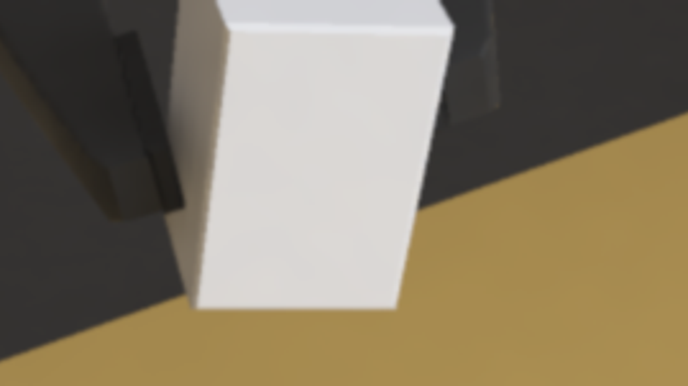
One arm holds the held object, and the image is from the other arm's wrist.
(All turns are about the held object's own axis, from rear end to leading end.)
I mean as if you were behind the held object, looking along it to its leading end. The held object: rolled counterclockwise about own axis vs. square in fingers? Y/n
Yes

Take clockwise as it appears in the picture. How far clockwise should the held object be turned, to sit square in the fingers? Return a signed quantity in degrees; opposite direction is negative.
-19
